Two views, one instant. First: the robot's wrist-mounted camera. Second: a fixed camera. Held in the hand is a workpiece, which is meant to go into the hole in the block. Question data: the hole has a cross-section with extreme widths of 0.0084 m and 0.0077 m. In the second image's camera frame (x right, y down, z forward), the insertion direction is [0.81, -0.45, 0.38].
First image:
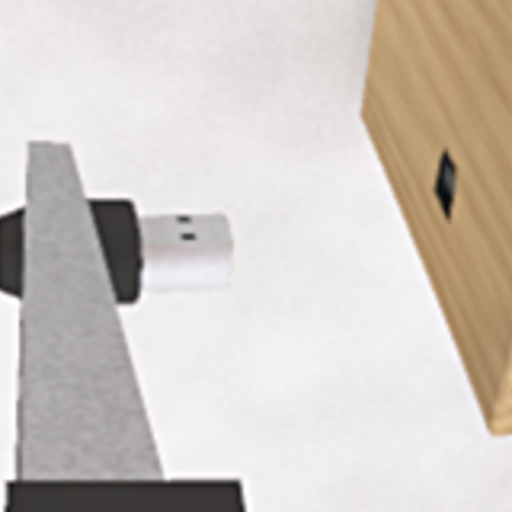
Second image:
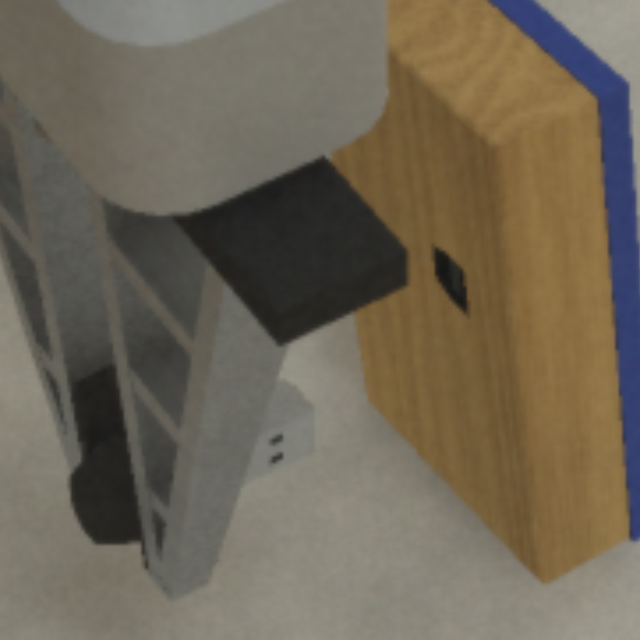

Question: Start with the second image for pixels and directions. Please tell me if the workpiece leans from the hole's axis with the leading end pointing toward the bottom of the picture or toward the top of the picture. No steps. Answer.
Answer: Down

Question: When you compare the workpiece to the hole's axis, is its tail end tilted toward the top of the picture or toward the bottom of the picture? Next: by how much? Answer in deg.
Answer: Up, 3°

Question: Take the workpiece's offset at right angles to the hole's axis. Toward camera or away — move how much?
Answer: 7.2 mm away from the camera.

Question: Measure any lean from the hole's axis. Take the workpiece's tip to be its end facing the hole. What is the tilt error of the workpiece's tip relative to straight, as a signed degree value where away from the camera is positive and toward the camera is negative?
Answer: +4°

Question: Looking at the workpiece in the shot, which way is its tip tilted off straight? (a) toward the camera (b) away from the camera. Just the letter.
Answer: b

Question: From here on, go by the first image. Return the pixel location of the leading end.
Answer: [226, 248]

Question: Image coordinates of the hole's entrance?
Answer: [446, 182]

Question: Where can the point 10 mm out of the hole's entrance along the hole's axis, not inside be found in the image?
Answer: [372, 182]

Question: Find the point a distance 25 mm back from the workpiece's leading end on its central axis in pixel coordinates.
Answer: [33, 253]

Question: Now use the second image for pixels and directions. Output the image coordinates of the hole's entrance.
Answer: [450, 278]

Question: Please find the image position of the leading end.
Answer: [300, 411]

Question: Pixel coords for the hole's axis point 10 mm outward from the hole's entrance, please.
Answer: [384, 311]

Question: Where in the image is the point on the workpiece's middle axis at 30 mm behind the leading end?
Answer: [86, 509]

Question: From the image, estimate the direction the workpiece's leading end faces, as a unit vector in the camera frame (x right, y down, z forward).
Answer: [0.81, -0.40, 0.44]

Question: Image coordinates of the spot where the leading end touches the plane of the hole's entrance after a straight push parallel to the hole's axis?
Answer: [490, 312]

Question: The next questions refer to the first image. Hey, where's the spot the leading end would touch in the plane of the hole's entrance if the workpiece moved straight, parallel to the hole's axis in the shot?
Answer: [435, 248]

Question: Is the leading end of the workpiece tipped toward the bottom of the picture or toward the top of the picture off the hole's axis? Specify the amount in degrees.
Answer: Up, 3°
